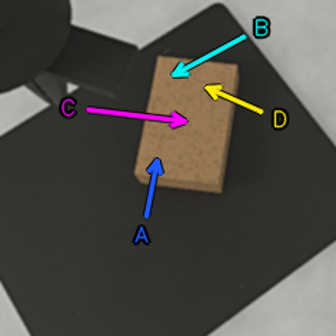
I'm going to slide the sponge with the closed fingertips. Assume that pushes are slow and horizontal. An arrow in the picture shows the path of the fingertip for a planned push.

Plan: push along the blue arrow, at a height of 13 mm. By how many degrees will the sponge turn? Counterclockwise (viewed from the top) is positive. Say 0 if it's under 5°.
-9
